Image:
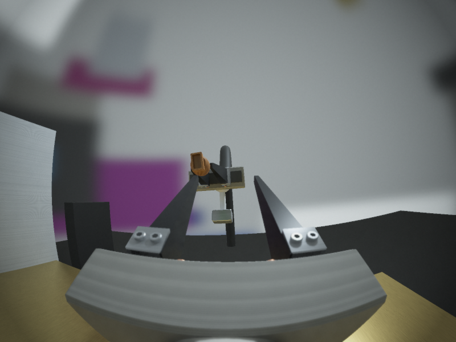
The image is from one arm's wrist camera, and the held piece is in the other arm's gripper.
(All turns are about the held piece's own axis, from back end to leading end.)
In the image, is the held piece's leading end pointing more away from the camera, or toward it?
Toward

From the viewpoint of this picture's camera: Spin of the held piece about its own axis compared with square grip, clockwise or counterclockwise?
Counterclockwise

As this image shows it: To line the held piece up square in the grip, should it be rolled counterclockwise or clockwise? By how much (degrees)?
Clockwise, 5 deg
